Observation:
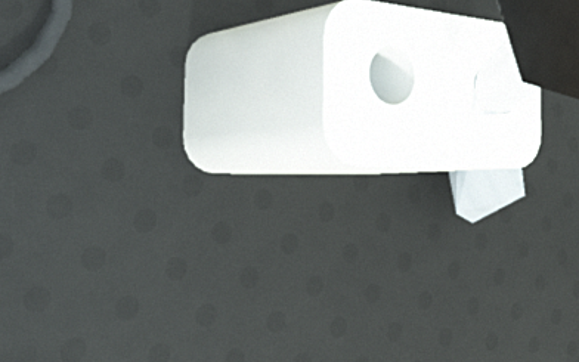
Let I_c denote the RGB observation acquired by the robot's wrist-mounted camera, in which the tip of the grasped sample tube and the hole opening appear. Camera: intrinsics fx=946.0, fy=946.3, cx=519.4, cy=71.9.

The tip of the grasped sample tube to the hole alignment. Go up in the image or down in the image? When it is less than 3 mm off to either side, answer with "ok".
up
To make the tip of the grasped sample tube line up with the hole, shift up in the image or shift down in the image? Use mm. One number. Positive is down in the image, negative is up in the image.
-7.7
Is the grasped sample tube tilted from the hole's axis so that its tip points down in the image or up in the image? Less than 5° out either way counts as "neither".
down
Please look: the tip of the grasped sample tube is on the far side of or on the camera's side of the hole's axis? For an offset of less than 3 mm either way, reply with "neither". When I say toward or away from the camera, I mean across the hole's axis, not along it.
far side
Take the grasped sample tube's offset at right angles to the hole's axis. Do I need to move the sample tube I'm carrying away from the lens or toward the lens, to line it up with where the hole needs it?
I need to move it toward the lens.
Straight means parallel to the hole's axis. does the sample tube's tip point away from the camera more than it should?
yes
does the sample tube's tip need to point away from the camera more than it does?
no
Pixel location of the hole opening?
(392, 75)
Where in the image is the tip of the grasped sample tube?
(477, 110)
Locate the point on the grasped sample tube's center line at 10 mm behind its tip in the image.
(503, 83)
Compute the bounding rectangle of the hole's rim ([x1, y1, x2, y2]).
[368, 46, 414, 105]
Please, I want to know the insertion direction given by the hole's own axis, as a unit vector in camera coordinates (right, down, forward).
[-0.73, 0.10, 0.68]
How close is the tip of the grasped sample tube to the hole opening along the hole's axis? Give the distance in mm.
7.5 mm
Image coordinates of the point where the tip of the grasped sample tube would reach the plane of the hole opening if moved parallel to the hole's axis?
(447, 113)
